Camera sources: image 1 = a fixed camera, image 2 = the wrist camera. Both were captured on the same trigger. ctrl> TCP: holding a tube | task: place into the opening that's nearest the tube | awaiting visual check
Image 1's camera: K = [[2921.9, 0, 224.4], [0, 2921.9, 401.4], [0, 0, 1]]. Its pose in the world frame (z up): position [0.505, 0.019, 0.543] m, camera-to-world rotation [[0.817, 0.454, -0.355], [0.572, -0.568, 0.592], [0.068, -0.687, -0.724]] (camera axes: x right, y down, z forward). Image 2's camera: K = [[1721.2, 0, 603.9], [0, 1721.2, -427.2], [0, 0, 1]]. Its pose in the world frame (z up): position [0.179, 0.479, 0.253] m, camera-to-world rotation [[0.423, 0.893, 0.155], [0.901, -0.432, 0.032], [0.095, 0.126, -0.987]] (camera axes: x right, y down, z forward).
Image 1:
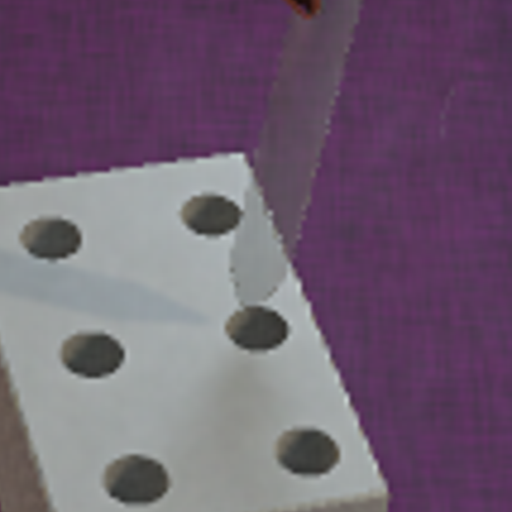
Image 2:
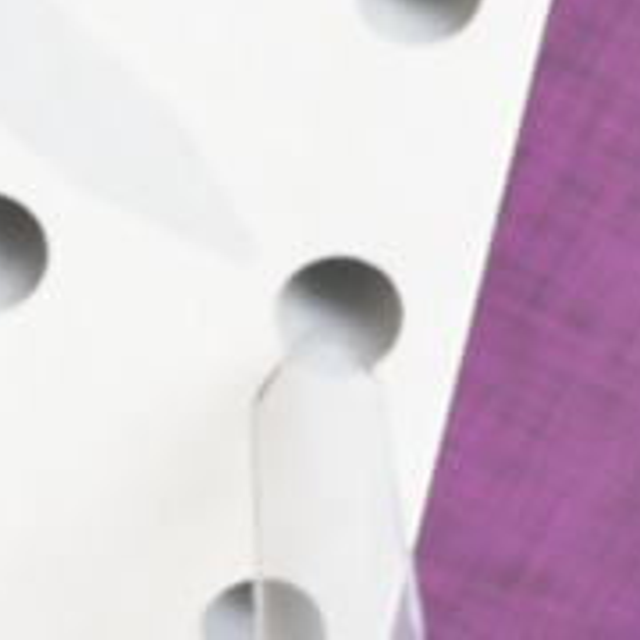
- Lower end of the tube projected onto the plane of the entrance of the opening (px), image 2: [316, 309]

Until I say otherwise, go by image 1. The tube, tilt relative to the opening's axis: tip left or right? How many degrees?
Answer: Left, 6°

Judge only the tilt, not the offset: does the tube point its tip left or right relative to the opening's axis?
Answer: Left

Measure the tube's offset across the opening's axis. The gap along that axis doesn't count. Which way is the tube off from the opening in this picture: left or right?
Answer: left

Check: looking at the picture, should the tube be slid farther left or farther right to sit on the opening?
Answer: Farther right

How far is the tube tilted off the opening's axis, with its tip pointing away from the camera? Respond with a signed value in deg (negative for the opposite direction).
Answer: -3
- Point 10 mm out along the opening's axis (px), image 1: [260, 297]
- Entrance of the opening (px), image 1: [257, 328]
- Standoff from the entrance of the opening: 6.5 mm
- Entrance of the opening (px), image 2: [338, 317]
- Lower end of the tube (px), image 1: [248, 308]
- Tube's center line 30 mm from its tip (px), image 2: [330, 539]
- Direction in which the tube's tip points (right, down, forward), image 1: [-0.18, 0.71, 0.68]
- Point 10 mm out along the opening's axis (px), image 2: [332, 370]
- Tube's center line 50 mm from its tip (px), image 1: [292, 137]
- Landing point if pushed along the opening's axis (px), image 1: [246, 329]
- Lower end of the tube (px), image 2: [312, 344]
